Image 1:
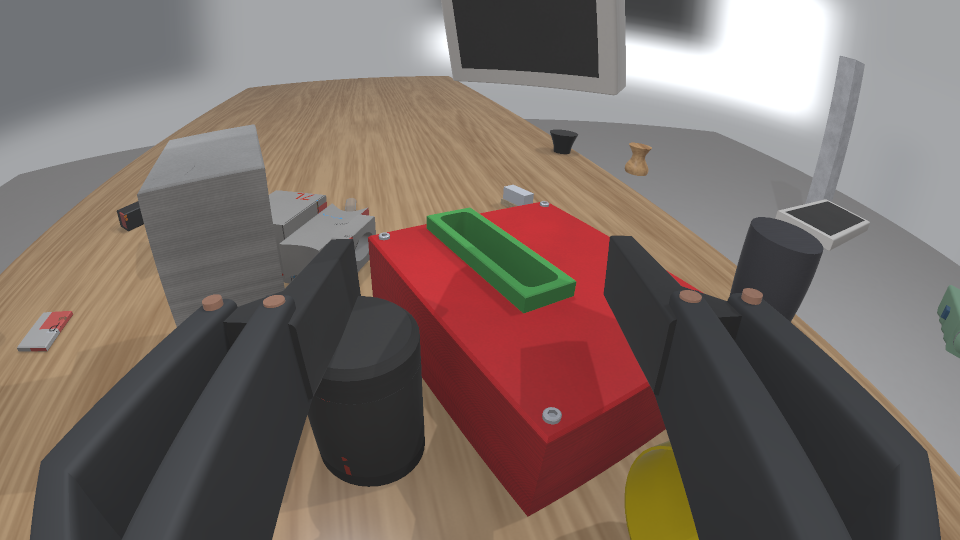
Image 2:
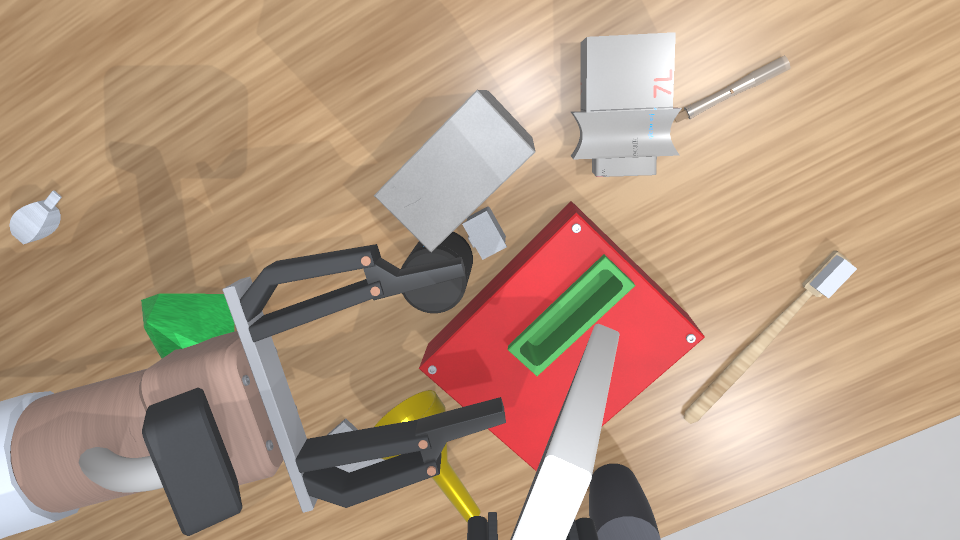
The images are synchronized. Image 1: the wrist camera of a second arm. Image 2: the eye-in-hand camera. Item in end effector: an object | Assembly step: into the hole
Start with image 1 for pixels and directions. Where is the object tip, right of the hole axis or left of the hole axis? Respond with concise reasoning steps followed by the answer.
Tip at (534, 81), hole at (493, 243)
Gap along the axis ≈ 61.3 mm
Pushed straight in, it lands at (519, 246)
Its miss has a component of 26.4 px right
Scale that way ≈ 2.66 px/mm
Offset = 26.4 / 2.66 = 9.9 mm
Answer: right
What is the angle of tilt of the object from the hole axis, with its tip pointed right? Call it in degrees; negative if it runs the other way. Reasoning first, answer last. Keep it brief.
Tip at (534, 81)
20 mm back along its center line: (529, 22)
If it were straight, that would be at (538, 22)
The difference has a component of 9.7 px left
At about 3.17 px/mm, that's 9.7 / 3.17 = 3.1 mm
Its back end leans asin(3.1 / 20) = 9° that way, so its tip points right
Answer: 9
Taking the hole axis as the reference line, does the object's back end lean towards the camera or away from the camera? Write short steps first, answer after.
If it were straight, the object would be seen about 84° from end-on
It's seen about 74° from end-on
Its back end leans 84 - 74 = 10° towards the camera, so its tip points away from the camera
Answer: towards
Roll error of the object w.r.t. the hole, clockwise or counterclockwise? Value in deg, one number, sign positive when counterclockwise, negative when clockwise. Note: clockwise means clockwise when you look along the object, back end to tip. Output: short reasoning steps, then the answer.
Across its tip, its midline runs from (460, 77) to (621, 91)
Matched to the hole, that would run from (485, 68) to (599, 101)
So it's rolled about 25° counterclockwise
Answer: 25
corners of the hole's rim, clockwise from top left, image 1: (437, 216), (467, 210), (562, 278), (527, 289)
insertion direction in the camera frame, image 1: [-0.05, 0.86, 0.50]
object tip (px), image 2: (582, 390)
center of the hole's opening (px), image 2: (570, 318)
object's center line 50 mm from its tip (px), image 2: (567, 437)
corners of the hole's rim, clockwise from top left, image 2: (517, 350), (605, 266), (625, 286), (537, 368)
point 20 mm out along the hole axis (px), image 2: (573, 333)
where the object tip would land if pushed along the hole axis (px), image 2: (571, 336)
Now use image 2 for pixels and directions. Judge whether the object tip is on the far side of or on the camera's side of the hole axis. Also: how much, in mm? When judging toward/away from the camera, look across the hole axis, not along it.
far side, 9.9 mm
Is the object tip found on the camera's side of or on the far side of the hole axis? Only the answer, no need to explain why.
far side
